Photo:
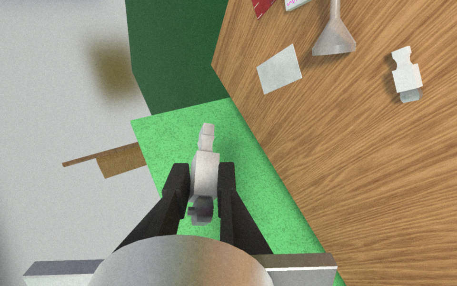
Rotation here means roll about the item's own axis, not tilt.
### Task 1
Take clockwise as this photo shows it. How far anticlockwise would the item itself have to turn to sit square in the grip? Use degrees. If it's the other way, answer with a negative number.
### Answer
18
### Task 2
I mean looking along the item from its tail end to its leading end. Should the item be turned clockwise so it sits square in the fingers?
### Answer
no
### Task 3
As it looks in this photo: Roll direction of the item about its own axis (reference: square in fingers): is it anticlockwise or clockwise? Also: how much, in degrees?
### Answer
clockwise, 18 deg
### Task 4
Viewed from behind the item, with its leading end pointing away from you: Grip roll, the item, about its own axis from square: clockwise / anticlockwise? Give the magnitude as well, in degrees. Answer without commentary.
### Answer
clockwise, 18 deg
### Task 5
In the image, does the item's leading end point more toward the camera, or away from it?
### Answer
away
